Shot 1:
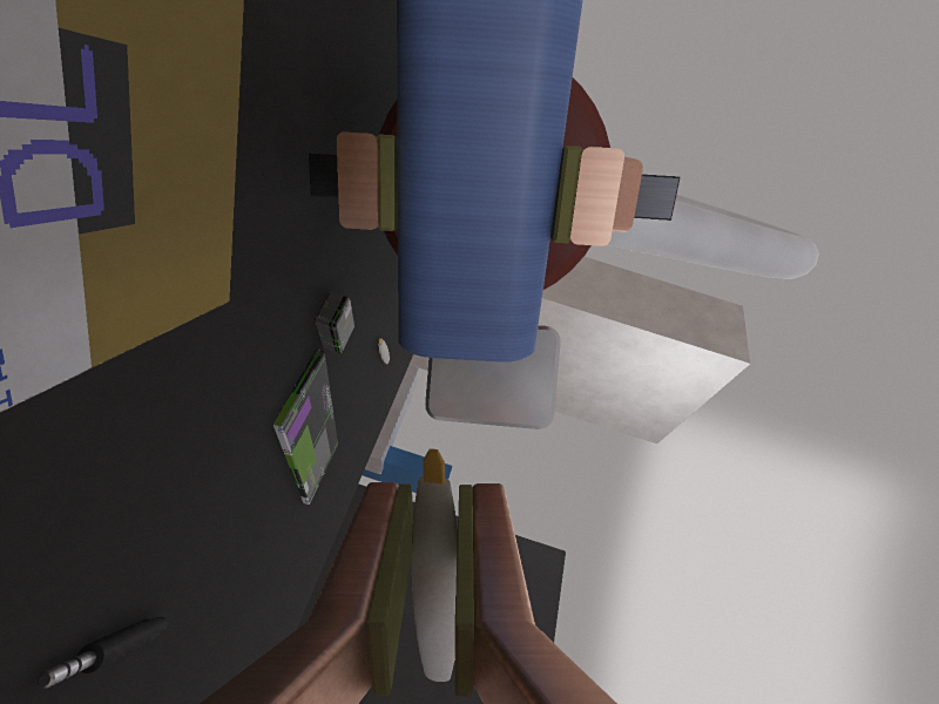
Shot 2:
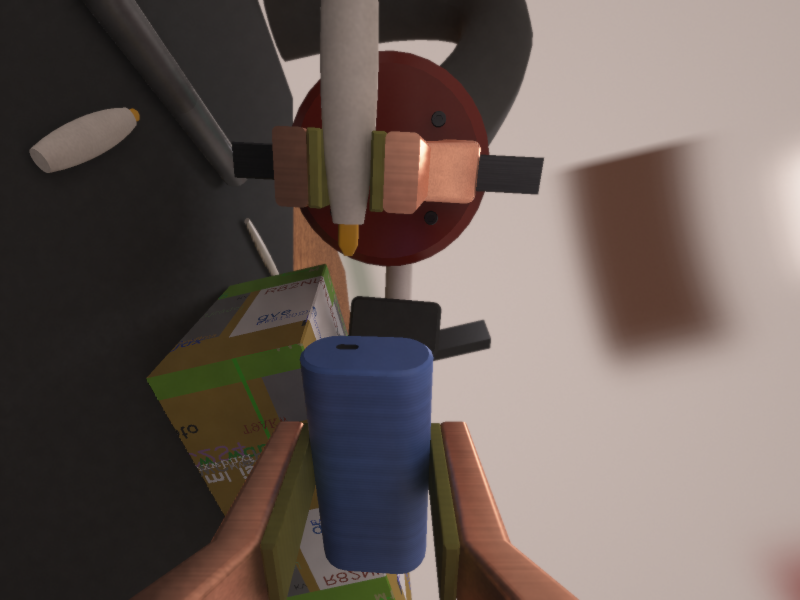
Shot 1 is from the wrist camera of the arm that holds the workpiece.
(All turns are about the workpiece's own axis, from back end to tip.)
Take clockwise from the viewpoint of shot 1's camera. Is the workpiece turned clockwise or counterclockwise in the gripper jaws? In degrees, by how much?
clockwise, 12°
